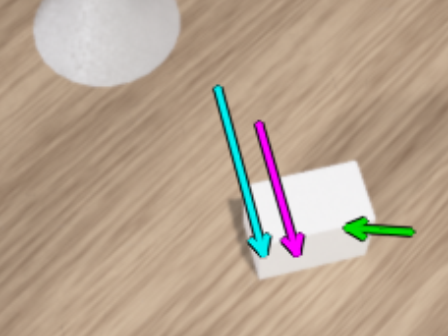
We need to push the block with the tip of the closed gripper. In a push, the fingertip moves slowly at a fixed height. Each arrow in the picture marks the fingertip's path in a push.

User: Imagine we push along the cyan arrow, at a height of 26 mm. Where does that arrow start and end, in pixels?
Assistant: From (217, 88) to (263, 253)

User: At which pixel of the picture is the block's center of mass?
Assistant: (306, 221)

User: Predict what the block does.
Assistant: It slides, and turns counterclockwise by about 60° (seen from above).
